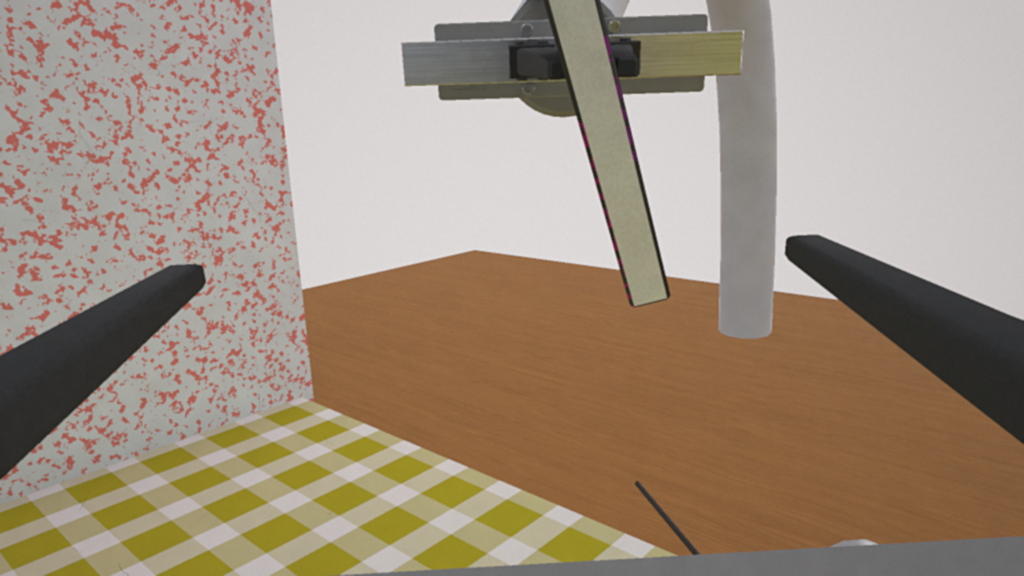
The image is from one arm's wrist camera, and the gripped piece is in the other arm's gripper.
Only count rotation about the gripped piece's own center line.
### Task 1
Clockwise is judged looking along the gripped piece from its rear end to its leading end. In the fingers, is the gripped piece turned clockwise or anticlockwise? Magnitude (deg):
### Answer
16° clockwise
